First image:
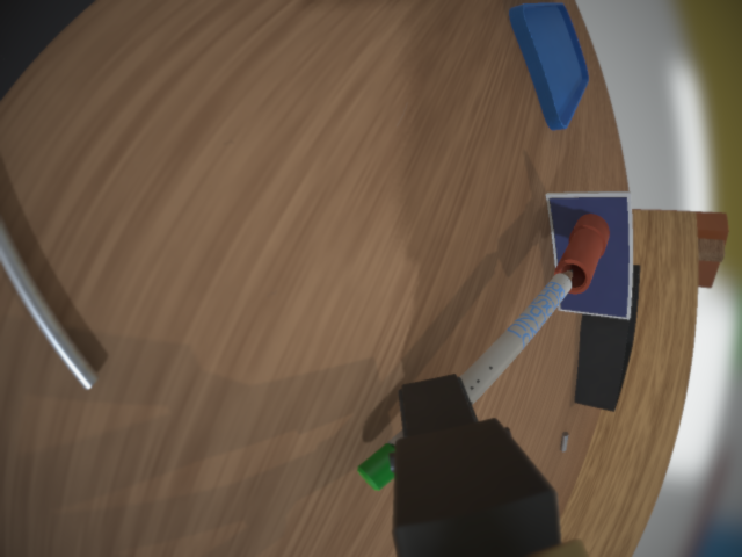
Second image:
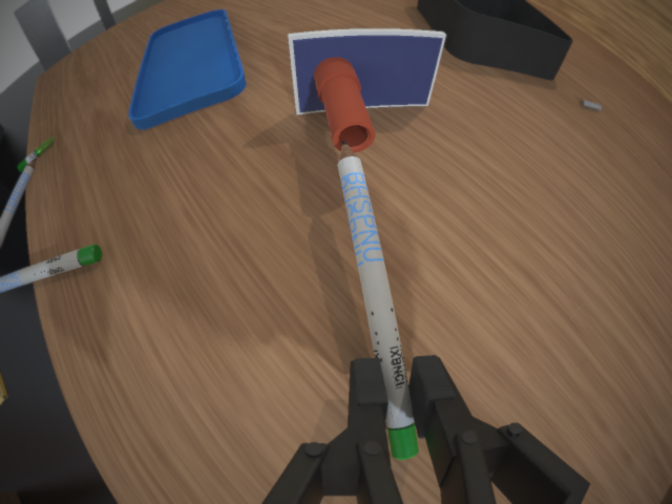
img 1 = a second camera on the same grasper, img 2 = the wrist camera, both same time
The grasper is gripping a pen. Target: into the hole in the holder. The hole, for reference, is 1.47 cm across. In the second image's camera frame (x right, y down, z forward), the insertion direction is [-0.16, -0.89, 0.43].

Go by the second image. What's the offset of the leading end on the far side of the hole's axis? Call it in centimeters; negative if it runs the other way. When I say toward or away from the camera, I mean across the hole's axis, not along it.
-0.19

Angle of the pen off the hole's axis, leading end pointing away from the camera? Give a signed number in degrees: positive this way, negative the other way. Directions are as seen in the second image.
-8

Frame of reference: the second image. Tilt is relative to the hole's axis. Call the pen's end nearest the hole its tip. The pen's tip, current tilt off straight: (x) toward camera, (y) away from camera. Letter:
x

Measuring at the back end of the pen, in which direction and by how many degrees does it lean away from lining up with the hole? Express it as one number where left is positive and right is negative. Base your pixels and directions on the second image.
+2°

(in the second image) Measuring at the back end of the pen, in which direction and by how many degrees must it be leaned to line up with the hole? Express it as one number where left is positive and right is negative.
-2°
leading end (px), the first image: (571, 270)
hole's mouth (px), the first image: (572, 277)
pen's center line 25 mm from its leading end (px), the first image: (552, 295)
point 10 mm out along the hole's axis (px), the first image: (567, 286)
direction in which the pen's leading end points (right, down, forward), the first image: [0.76, -0.49, 0.44]
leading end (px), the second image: (344, 141)
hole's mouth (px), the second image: (354, 138)
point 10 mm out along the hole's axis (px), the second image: (358, 152)
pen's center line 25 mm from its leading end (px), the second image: (354, 184)
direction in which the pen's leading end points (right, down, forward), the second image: [-0.17, -0.94, 0.30]
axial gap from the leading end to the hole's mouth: 0.23 cm
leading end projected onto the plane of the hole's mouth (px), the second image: (343, 138)
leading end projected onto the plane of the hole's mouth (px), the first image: (572, 268)
